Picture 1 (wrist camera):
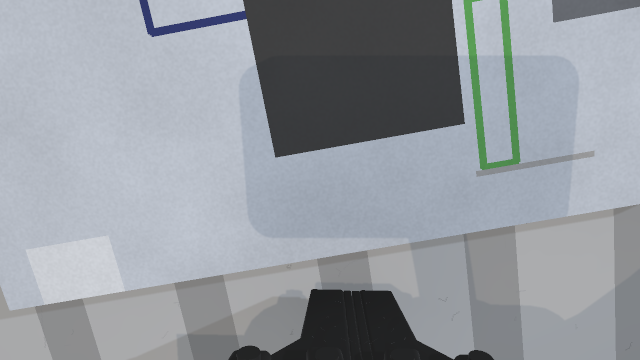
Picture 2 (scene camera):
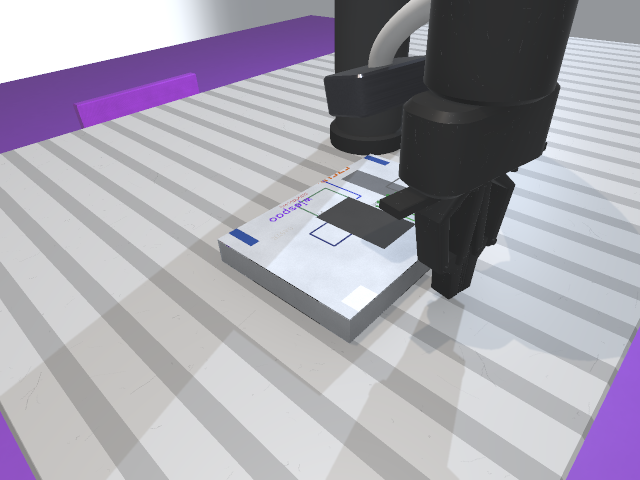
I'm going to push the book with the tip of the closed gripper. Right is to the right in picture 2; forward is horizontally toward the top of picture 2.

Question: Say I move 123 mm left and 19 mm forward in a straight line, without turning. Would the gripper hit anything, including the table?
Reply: Yes.
